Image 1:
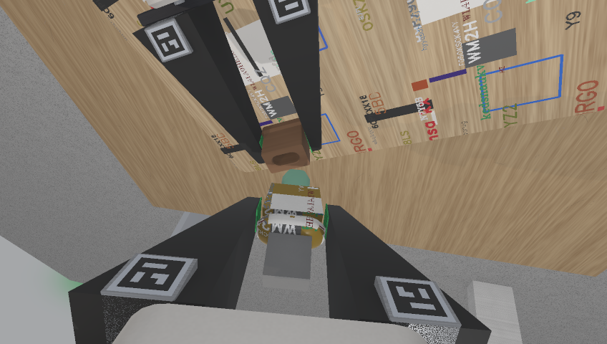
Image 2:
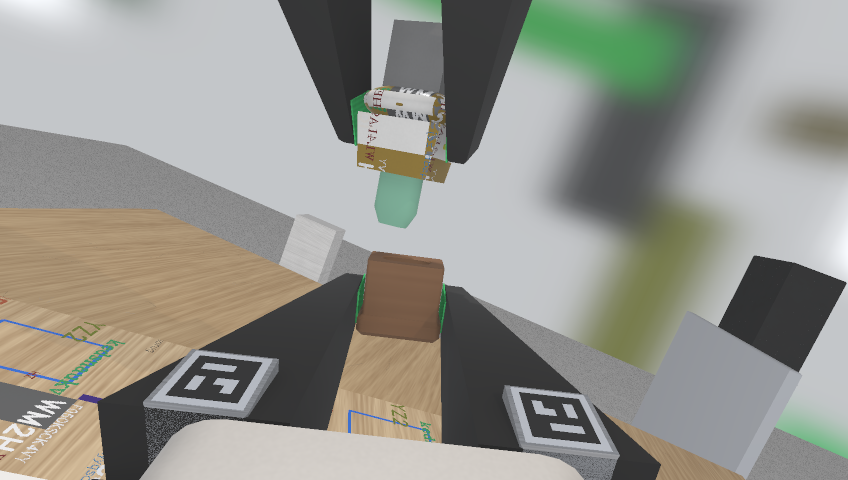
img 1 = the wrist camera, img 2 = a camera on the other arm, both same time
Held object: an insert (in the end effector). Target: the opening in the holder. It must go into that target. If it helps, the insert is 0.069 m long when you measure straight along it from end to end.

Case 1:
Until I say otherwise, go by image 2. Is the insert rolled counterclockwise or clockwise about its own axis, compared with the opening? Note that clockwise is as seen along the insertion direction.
Clockwise
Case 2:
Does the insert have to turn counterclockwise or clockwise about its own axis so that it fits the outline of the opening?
Counterclockwise
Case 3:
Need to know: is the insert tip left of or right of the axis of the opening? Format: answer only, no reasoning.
Left
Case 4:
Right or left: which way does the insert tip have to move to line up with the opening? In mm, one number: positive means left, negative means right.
-7
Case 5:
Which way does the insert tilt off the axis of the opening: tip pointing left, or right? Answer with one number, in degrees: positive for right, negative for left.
-4
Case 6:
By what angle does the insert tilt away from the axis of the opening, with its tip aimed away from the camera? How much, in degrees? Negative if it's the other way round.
0
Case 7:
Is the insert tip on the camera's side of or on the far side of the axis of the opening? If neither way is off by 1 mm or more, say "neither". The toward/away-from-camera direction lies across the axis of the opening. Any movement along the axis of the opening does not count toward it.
Far side
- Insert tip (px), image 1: (296, 172)
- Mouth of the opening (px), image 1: (285, 159)
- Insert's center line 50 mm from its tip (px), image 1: (289, 245)
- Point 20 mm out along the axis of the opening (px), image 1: (284, 182)
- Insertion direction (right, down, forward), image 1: [0.00, -0.71, 0.70]
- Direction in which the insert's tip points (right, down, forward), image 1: [0.06, -0.73, 0.68]
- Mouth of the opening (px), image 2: (406, 259)
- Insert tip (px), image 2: (392, 225)
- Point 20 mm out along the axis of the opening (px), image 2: (413, 205)
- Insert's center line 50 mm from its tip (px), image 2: (418, 85)
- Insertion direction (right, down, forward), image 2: [-0.13, 0.98, 0.15]
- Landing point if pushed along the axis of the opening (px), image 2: (388, 256)
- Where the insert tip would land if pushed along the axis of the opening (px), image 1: (297, 159)
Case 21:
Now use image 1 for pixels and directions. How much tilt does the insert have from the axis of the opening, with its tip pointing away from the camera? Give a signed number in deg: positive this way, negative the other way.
-2
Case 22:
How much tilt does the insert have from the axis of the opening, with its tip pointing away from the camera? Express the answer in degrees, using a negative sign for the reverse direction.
-2
